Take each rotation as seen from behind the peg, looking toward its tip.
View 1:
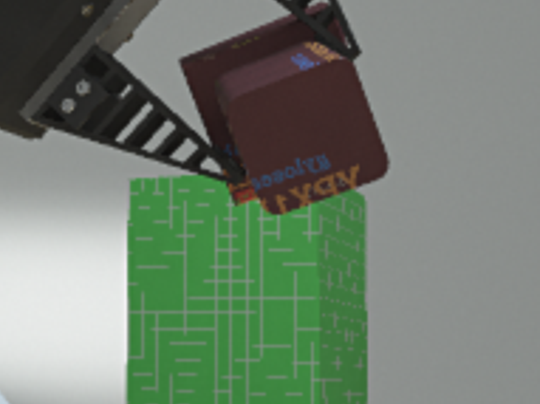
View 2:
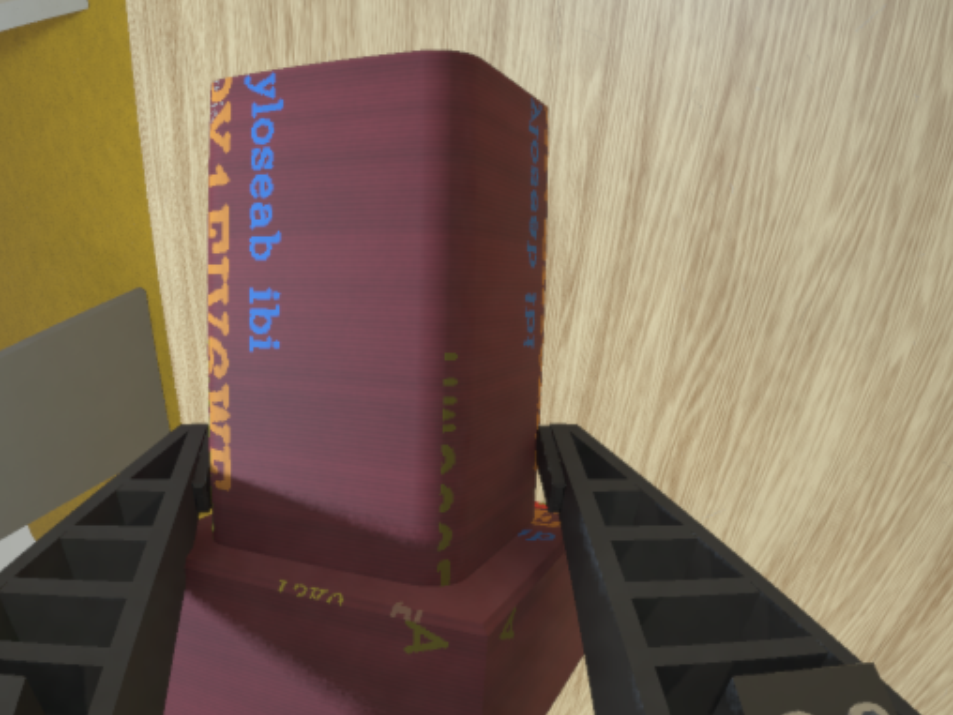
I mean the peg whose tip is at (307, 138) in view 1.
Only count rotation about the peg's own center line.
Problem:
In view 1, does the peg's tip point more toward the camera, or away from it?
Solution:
Toward

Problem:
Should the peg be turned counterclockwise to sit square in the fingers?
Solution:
No

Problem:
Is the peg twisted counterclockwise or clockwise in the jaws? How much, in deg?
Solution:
28 deg counterclockwise
